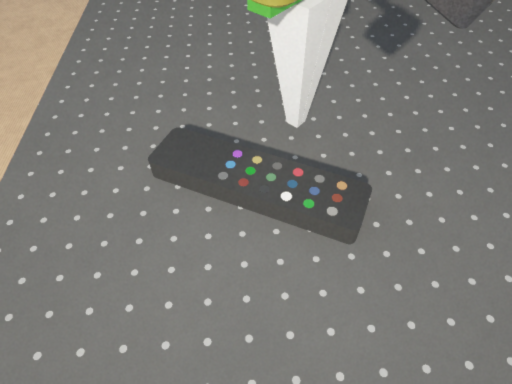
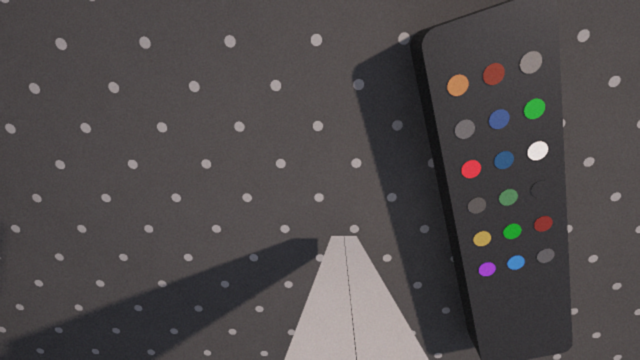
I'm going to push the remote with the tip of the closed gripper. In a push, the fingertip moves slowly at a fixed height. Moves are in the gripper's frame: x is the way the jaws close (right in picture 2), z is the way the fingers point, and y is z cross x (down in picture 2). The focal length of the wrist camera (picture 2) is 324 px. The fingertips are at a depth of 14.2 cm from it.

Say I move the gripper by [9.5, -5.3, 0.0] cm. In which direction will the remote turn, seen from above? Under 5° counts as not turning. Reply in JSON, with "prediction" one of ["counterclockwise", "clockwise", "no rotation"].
{"prediction": "clockwise"}
